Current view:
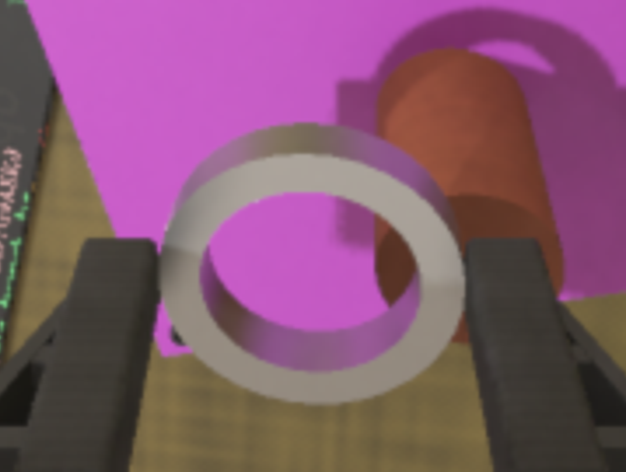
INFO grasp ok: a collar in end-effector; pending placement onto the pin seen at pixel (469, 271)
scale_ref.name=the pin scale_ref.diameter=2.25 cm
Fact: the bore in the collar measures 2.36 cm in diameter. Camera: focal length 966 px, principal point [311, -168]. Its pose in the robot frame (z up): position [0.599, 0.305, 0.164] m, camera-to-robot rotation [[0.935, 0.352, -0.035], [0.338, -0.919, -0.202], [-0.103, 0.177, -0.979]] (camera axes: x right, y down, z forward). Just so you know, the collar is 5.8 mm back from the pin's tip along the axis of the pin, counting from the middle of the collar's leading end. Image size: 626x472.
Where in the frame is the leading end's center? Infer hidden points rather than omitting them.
[313, 246]
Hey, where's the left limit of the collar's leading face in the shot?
[169, 244]
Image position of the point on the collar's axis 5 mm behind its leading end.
[310, 280]
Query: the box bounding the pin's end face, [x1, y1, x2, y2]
[375, 194, 565, 343]
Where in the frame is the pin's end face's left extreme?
[374, 270]
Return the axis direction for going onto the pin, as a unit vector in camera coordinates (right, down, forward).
[0.06, -0.33, 0.94]
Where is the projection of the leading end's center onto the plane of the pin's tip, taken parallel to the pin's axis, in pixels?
[316, 210]
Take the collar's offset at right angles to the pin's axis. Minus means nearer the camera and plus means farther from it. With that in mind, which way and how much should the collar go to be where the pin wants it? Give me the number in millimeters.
+8.8 mm
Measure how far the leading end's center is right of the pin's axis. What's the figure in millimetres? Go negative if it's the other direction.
-17.8
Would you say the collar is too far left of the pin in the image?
Yes
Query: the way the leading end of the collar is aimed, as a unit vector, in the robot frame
[-0.08, 0.11, -0.99]
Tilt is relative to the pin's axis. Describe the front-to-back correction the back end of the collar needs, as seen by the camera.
Leaning away from the camera
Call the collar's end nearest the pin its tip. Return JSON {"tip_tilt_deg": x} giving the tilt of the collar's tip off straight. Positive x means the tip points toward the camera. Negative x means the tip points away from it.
{"tip_tilt_deg": -2}
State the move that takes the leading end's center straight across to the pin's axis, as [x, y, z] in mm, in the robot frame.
[19.7, -1.4, -2.0]
